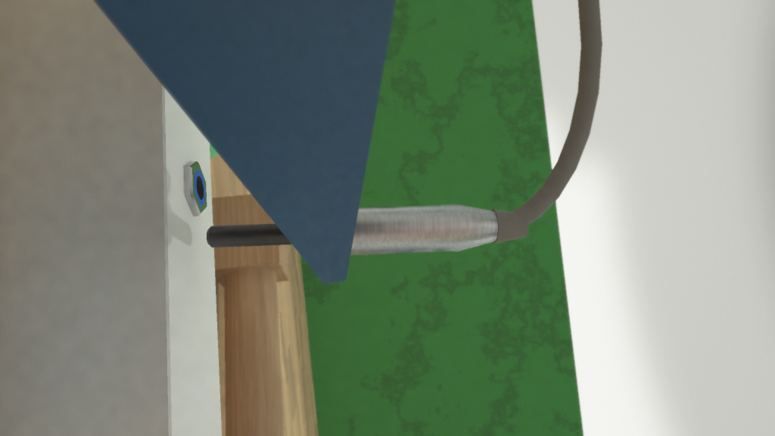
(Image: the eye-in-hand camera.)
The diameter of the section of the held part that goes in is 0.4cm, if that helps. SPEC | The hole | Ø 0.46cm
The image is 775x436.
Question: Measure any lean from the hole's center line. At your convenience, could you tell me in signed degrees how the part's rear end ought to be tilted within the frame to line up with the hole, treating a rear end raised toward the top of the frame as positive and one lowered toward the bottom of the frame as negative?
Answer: +4°

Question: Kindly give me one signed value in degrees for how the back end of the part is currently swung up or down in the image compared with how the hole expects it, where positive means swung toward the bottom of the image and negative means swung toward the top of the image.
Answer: +4°

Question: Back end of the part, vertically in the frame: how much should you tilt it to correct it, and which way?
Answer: 4°, up

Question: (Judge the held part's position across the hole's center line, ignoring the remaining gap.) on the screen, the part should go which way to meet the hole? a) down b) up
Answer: b

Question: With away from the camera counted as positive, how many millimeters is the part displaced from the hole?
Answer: -3.5 mm

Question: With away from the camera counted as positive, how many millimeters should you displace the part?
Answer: 3.5 mm

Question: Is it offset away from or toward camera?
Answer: Toward
